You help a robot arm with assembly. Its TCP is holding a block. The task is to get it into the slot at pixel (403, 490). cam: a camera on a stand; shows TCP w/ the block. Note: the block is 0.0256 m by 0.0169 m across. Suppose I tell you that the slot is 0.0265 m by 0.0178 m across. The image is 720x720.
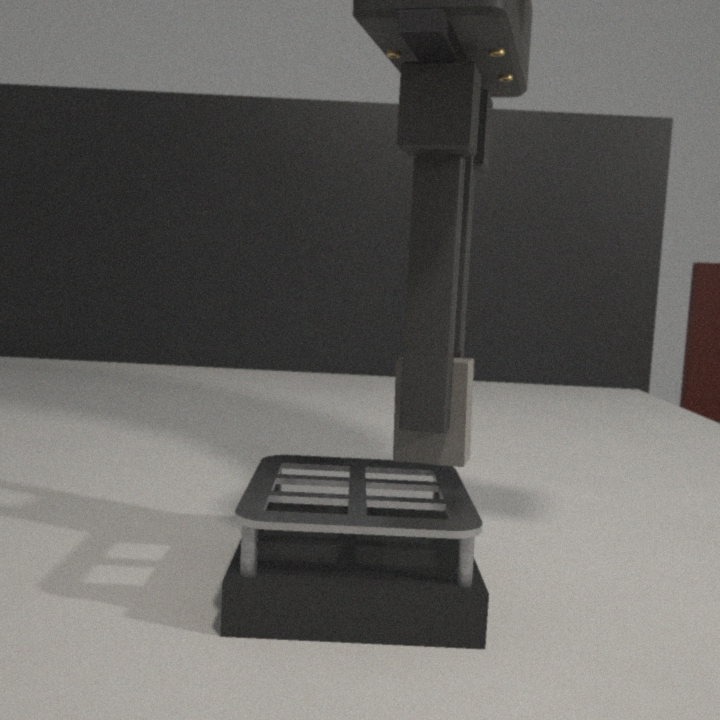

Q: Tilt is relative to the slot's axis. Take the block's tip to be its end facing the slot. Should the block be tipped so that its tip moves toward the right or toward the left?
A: Its tip should move toward the left.
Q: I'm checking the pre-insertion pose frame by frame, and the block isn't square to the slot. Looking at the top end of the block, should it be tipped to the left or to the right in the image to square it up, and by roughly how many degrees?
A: To the right, about 2°
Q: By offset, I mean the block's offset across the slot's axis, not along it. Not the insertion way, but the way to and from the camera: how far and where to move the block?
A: 12.1 mm closer to the camera
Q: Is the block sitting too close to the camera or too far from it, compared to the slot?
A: Too far
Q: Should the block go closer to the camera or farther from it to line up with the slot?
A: Closer
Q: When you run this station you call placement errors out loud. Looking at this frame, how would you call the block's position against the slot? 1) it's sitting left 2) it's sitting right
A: 2
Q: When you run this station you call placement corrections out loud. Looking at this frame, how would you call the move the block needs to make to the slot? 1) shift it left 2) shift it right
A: 1
